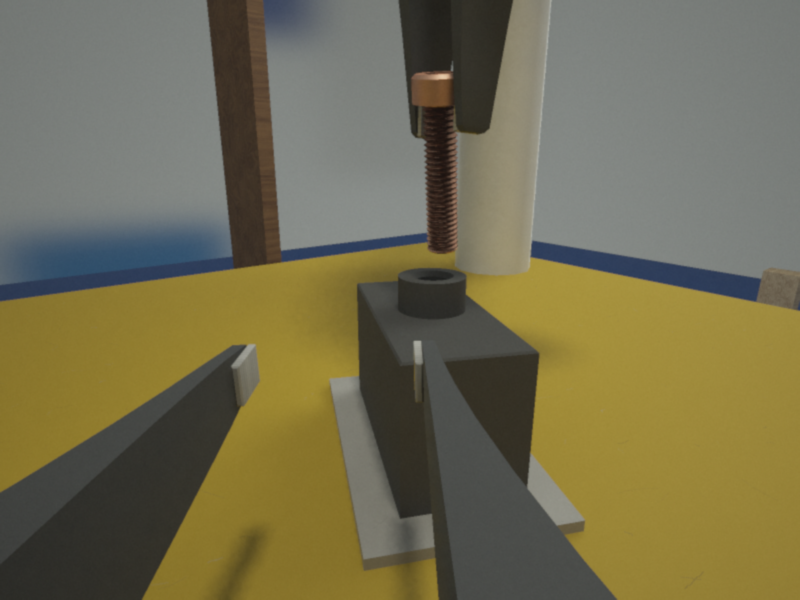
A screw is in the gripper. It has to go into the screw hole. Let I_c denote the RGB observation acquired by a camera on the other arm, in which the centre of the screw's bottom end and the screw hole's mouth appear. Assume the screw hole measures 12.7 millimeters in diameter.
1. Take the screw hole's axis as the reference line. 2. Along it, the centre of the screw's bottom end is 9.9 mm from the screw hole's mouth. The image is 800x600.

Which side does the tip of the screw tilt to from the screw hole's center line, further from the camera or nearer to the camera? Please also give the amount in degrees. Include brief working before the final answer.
If it were straight, the screw would be seen about 79° from end-on
It's seen about 68° from end-on
Its top leans 79 - 68 = 11° nearer to the camera, so its tip points further from the camera
Answer: further, 11°
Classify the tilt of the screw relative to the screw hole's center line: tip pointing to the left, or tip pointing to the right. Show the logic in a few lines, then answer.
Tip at (442, 248)
50 mm back along its center line: (440, 109)
If it were straight, that would be at (446, 109)
The difference has a component of 6.1 px to the left
At about 2.9 px/mm, that's 6.1 / 2.9 = 2.1 mm
Its top leans asin(2.1 / 50) = 2° that way, so its tip points to the right
Answer: right
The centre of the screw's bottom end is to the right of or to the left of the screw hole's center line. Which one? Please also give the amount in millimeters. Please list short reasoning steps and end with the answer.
Tip at (442, 248), screw hole at (432, 275)
Gap along the axis ≈ 9.9 mm
Pushed straight in, it lands at (441, 273)
Its miss has a component of 9.6 px to the right
Scale that way ≈ 2.59 px/mm
Offset = 9.6 / 2.59 = 3.7 mm
Answer: right, 3.7 mm
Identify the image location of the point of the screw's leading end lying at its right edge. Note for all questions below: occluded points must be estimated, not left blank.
(457, 248)
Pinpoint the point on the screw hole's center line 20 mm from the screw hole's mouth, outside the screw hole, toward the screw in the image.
(433, 223)
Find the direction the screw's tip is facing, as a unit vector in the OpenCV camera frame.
[0.05, 0.88, 0.48]
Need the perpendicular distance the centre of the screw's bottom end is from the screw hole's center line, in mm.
5.0 mm
